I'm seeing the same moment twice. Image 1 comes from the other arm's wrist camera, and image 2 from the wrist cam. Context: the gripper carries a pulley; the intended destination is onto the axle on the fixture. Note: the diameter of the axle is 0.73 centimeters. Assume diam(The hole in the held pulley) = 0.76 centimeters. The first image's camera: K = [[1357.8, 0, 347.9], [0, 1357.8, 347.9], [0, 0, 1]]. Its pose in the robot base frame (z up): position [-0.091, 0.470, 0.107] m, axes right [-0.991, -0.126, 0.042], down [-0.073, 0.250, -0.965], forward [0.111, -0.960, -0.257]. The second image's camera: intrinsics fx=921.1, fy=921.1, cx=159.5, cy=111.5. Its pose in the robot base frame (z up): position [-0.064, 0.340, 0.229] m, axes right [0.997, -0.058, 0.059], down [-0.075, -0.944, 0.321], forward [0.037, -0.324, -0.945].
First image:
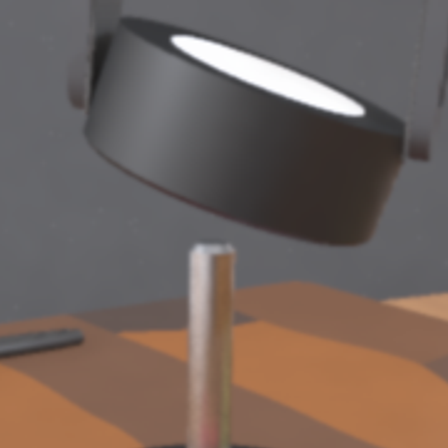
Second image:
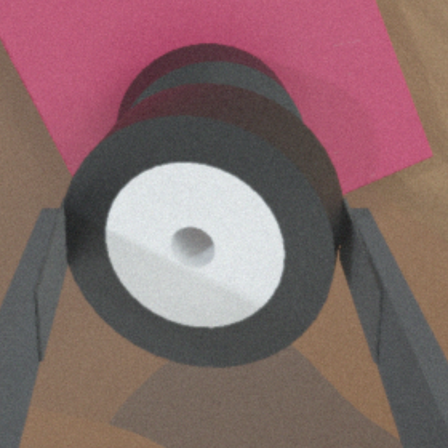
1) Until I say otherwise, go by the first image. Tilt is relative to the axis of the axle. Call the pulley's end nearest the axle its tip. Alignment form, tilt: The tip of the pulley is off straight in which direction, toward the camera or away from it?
The tip is off straight by 4° away from the camera.
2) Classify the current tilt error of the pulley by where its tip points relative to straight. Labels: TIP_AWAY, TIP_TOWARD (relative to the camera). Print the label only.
TIP_AWAY
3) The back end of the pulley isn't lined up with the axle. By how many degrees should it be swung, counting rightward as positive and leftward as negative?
-19°
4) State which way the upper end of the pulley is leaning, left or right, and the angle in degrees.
Right, 19 degrees
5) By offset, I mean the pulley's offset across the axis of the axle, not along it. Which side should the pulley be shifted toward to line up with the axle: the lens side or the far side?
the far side
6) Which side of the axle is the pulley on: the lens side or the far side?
the lens side
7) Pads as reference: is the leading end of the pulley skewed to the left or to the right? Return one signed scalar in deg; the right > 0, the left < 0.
-14
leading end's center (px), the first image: (229, 185)
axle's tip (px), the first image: (212, 242)
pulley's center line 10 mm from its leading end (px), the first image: (252, 122)
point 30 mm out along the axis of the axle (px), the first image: (215, 52)
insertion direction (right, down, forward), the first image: [-0.04, 0.97, 0.26]
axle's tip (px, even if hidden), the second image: (236, 231)
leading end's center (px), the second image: (215, 202)
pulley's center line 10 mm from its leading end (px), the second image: (203, 227)
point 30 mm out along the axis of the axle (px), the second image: (262, 311)
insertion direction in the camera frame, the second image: [-0.06, -0.32, 0.95]
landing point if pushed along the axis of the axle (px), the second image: (208, 178)
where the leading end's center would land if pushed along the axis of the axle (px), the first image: (227, 258)
